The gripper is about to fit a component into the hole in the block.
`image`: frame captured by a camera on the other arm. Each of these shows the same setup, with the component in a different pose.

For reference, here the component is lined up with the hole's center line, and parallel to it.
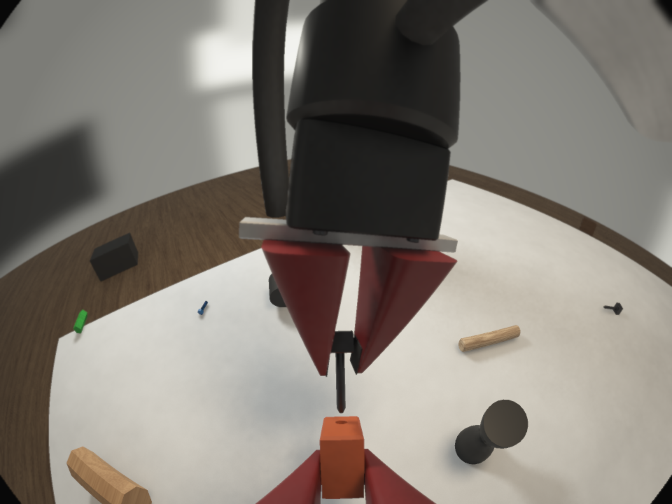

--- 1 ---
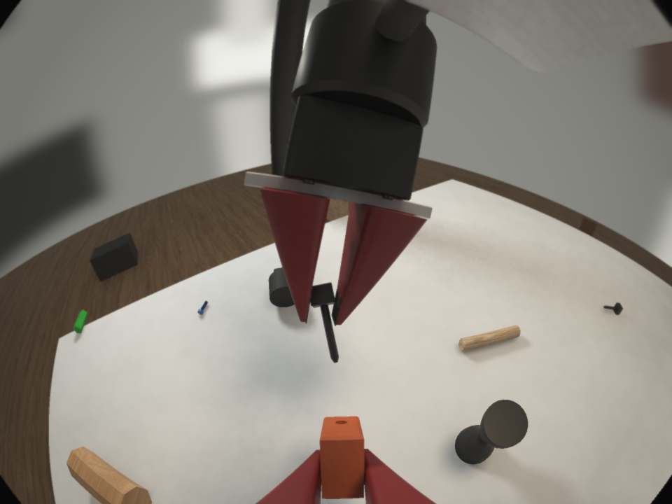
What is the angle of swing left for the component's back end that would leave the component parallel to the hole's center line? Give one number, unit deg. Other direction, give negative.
-10
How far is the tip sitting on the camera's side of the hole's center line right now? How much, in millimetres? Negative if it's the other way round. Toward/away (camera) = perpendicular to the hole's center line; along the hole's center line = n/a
-10.0
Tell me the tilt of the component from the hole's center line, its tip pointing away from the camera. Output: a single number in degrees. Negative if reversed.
2
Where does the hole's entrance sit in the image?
(341, 422)
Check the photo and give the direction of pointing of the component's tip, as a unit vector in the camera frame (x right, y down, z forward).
[0.20, 0.94, -0.28]

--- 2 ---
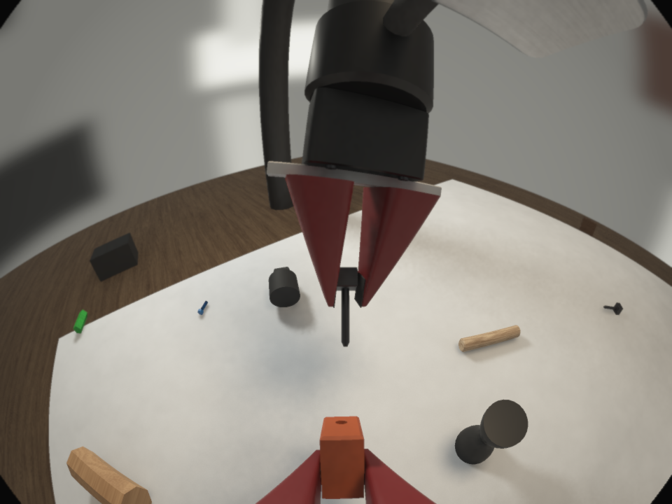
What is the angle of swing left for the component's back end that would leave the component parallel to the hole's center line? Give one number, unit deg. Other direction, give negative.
1
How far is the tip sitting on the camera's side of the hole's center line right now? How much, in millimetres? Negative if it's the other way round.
-9.2
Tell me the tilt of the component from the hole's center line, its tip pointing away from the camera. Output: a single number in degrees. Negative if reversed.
-1
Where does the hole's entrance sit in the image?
(341, 422)
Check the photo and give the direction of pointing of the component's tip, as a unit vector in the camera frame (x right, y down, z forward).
[0.00, 0.94, -0.34]

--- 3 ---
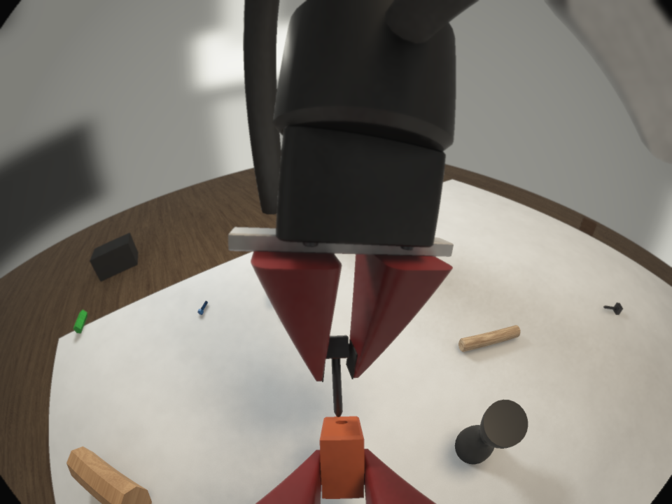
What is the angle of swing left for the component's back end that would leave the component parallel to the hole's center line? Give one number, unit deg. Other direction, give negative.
-1
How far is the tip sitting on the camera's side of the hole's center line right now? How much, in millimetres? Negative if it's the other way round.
-1.2
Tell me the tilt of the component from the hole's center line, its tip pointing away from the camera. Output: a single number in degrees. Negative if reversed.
2
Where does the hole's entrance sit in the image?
(341, 422)
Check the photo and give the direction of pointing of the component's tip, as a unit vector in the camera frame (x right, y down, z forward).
[0.04, 0.96, -0.29]

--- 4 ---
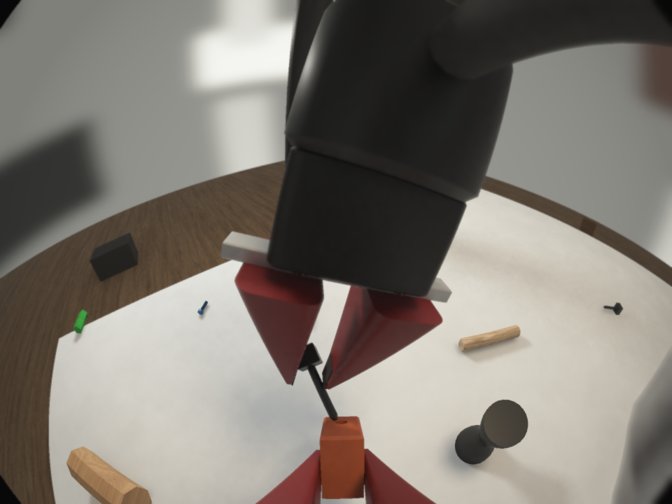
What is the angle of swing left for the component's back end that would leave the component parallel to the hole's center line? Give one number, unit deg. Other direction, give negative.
-23
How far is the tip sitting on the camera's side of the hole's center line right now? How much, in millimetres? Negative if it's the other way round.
-1.1
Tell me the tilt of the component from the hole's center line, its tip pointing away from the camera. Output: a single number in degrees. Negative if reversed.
-15
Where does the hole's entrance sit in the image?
(341, 422)
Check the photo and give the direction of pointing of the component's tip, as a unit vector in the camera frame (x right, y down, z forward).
[0.41, 0.75, -0.51]

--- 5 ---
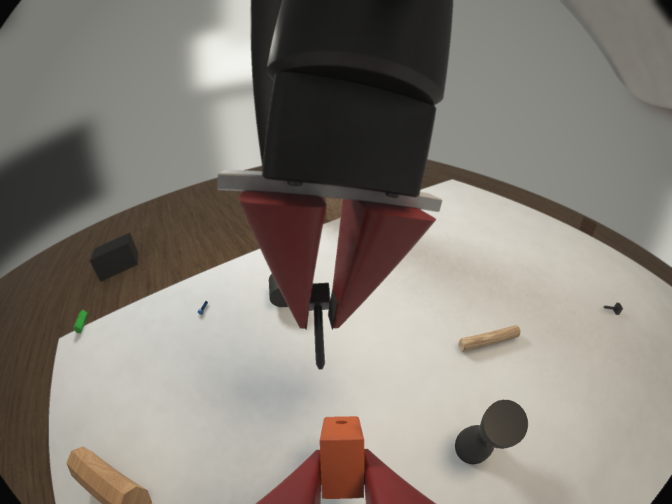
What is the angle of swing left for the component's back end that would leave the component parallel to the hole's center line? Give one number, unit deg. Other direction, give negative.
-2
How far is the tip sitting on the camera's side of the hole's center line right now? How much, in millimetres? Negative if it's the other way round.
4.6
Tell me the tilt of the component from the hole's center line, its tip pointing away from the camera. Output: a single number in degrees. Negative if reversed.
-12
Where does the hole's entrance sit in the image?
(341, 422)
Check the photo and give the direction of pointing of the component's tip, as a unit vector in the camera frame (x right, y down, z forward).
[0.06, 0.86, -0.51]

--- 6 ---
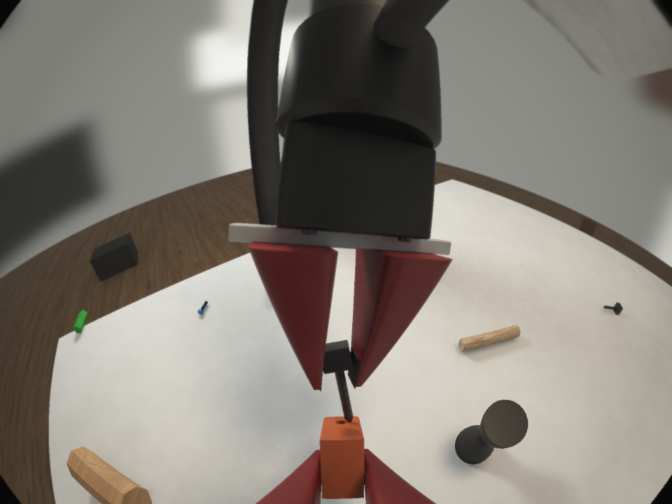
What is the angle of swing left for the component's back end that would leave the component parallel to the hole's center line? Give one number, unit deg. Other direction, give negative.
-9
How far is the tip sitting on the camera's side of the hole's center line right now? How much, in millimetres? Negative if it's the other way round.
0.7
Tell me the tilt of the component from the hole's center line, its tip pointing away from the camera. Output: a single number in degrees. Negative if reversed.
15
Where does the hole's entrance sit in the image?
(341, 422)
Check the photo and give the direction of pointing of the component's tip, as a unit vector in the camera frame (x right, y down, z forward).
[0.18, 0.98, -0.06]
